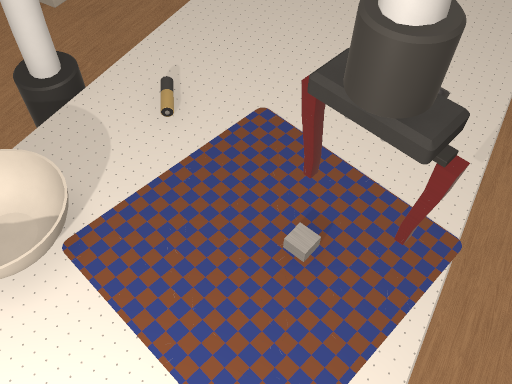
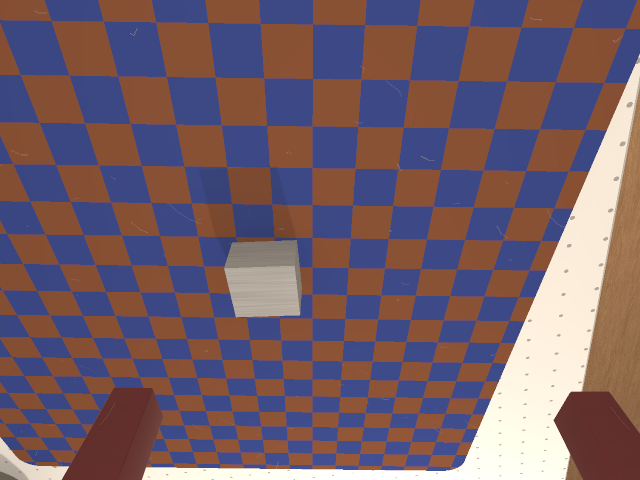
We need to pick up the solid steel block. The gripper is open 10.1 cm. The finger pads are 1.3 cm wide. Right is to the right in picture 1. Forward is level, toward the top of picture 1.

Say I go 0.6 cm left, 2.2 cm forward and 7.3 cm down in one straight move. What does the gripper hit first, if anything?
Nothing
